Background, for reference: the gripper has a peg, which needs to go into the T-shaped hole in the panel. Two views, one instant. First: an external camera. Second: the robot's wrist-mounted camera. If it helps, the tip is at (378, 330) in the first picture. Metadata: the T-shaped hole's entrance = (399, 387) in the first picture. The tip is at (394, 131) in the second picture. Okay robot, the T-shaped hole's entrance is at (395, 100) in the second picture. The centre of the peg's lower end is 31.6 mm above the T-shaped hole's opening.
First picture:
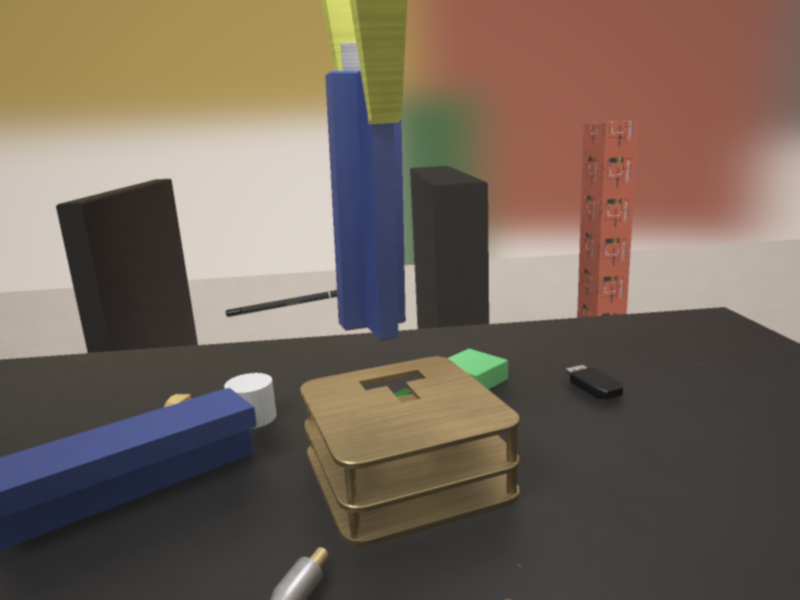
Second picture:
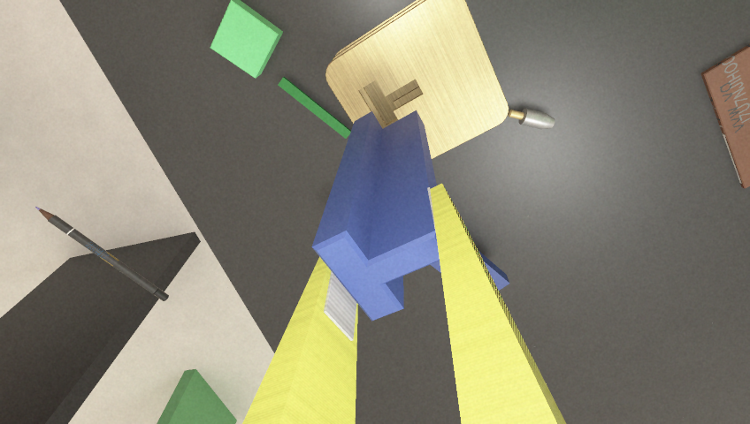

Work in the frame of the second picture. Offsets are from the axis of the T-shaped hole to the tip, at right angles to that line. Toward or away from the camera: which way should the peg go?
Toward the camera
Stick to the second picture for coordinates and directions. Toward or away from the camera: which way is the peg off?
Away from the camera
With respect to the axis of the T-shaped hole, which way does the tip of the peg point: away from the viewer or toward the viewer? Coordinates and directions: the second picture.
away
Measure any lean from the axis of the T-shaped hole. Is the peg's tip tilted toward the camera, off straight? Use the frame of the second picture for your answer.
No.
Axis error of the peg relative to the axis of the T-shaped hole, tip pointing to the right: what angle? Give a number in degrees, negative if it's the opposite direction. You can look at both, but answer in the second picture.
1
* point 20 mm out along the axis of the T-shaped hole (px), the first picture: (397, 352)
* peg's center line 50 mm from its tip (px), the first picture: (375, 234)
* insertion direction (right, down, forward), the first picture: [0.05, 0.96, 0.28]
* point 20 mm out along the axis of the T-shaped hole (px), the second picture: (395, 109)
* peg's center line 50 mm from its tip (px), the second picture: (393, 165)
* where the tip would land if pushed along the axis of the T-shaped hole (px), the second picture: (393, 114)
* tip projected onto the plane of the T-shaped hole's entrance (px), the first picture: (382, 386)
